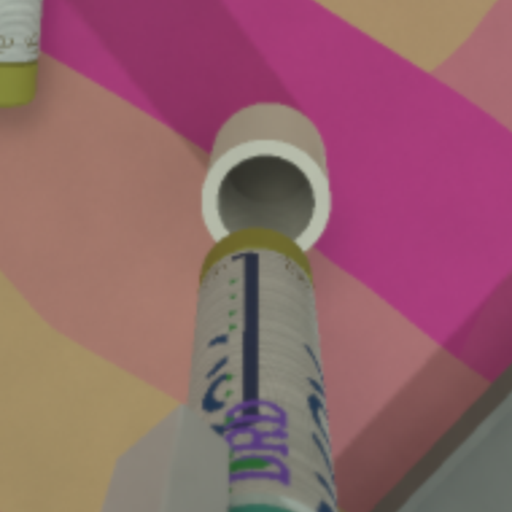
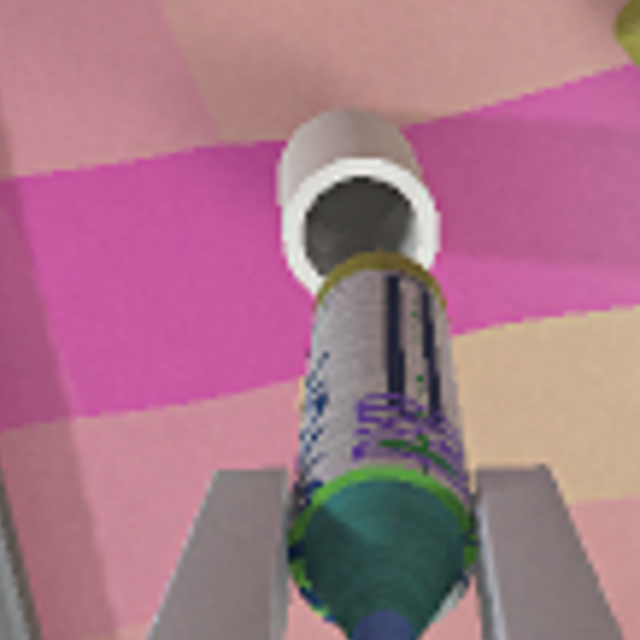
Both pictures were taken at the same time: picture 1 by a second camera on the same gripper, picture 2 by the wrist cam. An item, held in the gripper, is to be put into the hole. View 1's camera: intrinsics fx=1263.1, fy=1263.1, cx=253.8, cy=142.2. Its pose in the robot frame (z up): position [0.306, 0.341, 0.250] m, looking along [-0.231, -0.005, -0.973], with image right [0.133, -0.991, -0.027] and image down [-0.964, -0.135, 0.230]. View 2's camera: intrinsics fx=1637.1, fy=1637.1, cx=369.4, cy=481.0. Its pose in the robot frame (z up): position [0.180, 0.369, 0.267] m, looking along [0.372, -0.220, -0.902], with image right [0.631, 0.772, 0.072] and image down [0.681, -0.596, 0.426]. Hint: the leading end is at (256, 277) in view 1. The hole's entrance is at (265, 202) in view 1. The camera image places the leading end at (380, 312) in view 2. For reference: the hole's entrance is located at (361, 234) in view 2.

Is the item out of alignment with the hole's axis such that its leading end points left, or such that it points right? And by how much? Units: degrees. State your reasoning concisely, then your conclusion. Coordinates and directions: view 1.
Leading end at (256, 277)
50 mm back along its center line: (256, 458)
If it were straight, that would be at (244, 427)
The difference has a component of 14.2 px right
At about 8.96 px/mm, that's 14.2 / 8.96 = 1.6 mm
Its rear end leans asin(1.6 / 50) = 2° that way, so its leading end points left
=> 2° left
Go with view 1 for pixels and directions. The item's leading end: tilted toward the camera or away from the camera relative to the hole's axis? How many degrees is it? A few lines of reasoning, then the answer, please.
Leading end at (256, 277)
50 mm back along its center line: (256, 458)
If it were straight, that would be at (244, 427)
The difference has a component of 30.7 px away from the camera
At about 8.23 px/mm, that's 30.7 / 8.23 = 3.7 mm
Its rear end leans asin(3.7 / 50) = 4° that way, so its leading end points toward the camera
=> 4° toward
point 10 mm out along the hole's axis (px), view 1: (264, 218)
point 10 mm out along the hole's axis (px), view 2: (365, 255)
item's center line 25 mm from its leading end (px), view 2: (381, 380)
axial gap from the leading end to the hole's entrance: 37.8 mm
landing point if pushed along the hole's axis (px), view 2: (360, 227)
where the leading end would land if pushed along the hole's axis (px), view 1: (261, 206)
